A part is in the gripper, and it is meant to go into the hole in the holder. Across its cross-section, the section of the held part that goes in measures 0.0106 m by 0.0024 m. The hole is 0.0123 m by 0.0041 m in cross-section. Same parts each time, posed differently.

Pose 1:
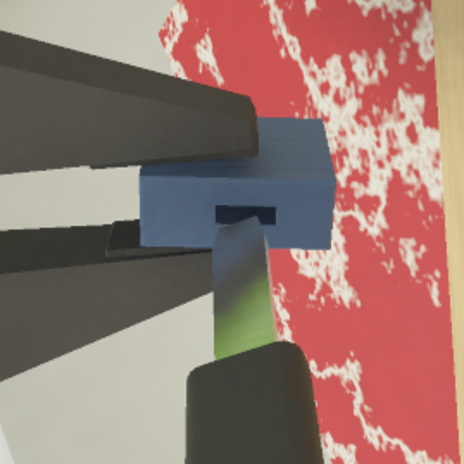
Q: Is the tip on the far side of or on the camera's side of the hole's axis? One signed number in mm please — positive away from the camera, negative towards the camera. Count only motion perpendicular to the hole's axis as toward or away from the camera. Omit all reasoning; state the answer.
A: 0.8
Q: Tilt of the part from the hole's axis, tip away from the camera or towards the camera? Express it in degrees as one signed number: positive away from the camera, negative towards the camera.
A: -3
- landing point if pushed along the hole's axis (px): [238, 219]
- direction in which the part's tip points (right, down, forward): [-0.05, -0.57, 0.82]

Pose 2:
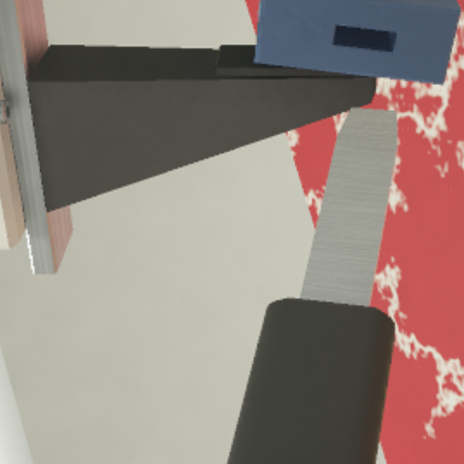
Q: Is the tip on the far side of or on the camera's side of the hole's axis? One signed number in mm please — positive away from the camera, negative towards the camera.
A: 4.0
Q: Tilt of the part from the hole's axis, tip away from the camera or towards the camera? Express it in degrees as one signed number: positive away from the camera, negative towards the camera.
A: -15
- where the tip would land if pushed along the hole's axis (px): [364, 58]
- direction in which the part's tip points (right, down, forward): [0.20, -0.78, 0.59]
